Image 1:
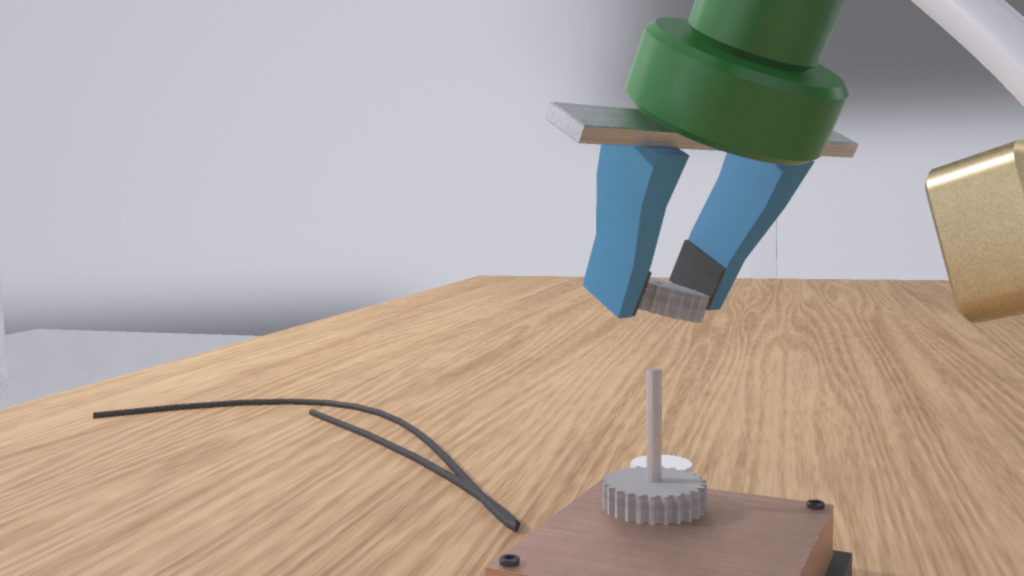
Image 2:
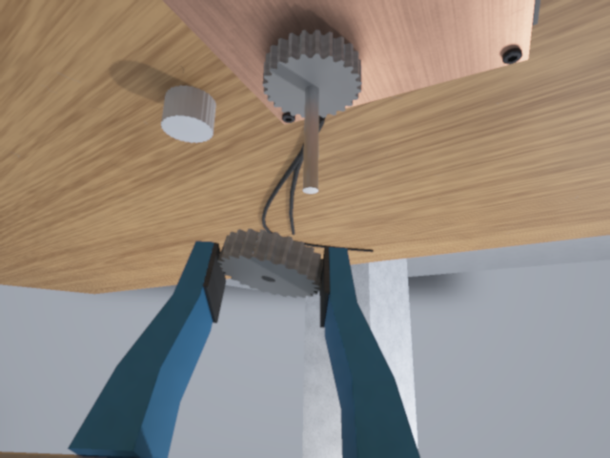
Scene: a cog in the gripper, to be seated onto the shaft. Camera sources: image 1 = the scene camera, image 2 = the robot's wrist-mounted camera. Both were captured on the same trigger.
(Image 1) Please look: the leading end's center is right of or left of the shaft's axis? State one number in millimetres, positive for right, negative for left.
-0.3
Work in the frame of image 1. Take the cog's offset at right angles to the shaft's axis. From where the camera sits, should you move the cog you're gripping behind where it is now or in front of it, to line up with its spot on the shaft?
In front
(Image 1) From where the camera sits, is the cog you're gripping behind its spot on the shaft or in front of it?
Behind
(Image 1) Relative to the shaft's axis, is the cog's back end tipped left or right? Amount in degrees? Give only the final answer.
right, 16 degrees
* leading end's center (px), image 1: (653, 308)
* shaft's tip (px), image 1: (654, 369)
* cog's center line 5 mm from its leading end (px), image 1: (657, 295)
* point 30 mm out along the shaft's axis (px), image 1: (654, 285)
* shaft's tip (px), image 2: (310, 190)
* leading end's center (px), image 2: (275, 253)
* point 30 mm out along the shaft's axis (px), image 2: (309, 277)
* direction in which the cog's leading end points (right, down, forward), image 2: [0.23, -0.87, 0.44]
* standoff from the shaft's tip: 19.7 mm
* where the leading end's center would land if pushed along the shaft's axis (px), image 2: (277, 202)
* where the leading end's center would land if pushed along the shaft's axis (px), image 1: (653, 360)
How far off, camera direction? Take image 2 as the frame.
13.1 mm too far from the camera.
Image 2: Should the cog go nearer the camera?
Yes
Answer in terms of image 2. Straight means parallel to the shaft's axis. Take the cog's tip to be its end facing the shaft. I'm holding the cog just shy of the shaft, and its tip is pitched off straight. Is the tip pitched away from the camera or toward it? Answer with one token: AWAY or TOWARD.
AWAY
